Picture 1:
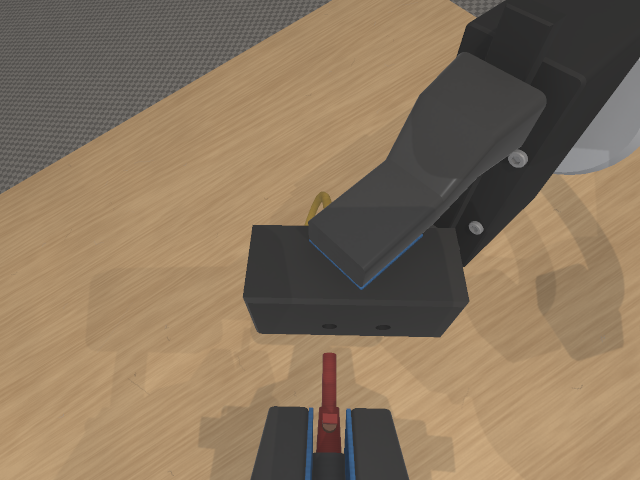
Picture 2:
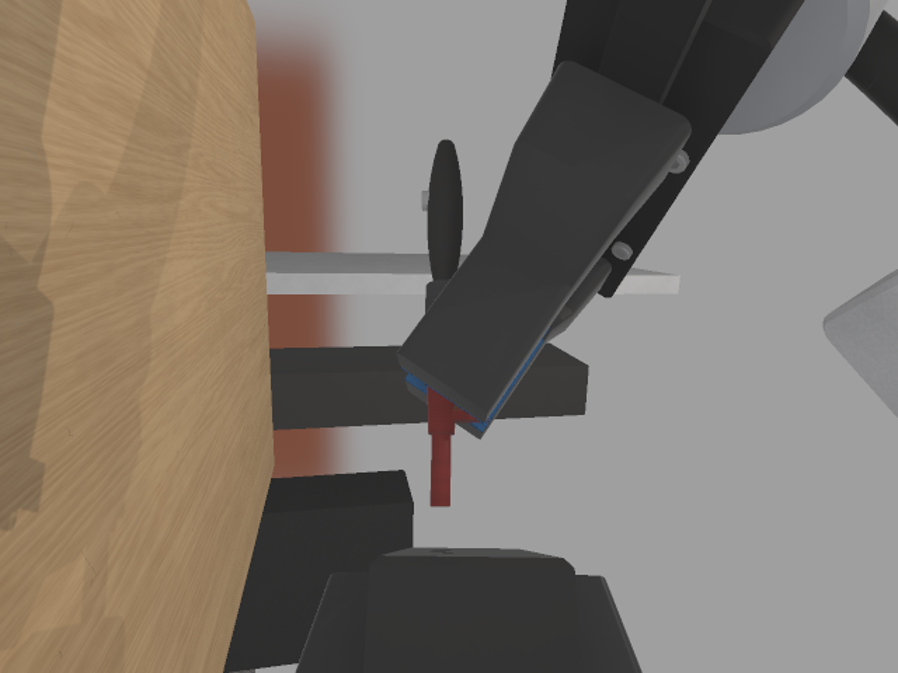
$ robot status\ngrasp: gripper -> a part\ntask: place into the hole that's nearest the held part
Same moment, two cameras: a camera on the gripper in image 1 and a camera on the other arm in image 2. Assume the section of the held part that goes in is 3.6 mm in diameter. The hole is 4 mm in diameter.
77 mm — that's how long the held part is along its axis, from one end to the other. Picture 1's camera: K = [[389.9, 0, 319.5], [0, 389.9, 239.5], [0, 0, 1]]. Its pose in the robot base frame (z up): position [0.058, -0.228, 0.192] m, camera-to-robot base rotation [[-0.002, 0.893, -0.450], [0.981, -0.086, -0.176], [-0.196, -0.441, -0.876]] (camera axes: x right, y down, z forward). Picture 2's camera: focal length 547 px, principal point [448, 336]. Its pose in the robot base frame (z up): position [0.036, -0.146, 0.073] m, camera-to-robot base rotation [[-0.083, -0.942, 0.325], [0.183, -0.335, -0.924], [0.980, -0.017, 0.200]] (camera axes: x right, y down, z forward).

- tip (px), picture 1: [329, 354]
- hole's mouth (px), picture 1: [329, 326]
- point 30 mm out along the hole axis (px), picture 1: [328, 455]
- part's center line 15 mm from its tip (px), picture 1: [329, 417]
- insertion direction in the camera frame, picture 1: [0.02, -0.85, 0.53]
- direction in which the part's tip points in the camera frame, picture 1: [0.02, -0.85, 0.53]
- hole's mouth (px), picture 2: [444, 550]
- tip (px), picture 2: [440, 506]
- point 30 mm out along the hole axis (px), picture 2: [446, 381]
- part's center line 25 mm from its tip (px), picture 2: [442, 370]
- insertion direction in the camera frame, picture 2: [-0.01, 0.94, -0.34]
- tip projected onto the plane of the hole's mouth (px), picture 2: [439, 550]
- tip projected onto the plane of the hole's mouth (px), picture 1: [329, 327]
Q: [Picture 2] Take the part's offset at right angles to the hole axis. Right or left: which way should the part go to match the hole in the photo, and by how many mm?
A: Right, 0.8 mm
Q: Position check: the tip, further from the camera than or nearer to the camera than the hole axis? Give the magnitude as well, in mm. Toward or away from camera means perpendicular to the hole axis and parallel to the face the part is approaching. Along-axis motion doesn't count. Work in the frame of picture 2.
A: 0.1 mm nearer
